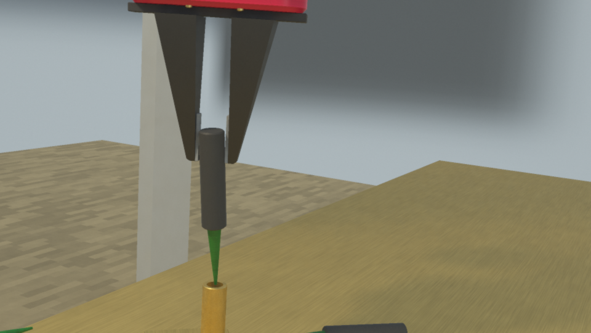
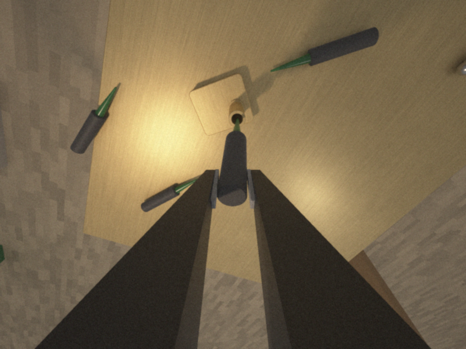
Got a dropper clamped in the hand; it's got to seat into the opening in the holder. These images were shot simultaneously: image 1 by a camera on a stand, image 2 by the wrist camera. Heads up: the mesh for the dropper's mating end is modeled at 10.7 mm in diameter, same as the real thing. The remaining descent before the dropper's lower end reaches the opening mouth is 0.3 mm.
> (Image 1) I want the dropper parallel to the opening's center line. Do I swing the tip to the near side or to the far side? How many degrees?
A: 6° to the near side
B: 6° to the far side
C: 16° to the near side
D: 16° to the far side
A
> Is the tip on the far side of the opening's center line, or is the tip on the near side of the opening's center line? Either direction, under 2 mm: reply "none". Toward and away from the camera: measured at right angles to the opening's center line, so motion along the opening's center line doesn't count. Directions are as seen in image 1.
none
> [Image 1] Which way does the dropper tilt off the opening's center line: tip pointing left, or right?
Right
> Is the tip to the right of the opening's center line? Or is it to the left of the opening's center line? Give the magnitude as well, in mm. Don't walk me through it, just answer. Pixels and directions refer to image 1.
Right, 0.5 mm
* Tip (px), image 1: [215, 284]
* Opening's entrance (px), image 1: [214, 284]
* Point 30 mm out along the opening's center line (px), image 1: [216, 245]
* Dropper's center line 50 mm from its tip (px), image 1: [214, 221]
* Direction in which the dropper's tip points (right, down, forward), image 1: [-0.01, 0.96, 0.29]
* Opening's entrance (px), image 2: [237, 119]
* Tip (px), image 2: [237, 119]
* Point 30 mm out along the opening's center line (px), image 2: [237, 127]
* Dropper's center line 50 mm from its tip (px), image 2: [235, 141]
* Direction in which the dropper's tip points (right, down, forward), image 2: [0.05, -0.60, 0.80]
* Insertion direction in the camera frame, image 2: [0.00, -0.51, 0.86]
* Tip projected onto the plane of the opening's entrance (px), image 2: [237, 119]
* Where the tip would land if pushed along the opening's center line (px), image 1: [215, 284]
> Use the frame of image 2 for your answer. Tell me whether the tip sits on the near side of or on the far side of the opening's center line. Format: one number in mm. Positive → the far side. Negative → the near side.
0.3
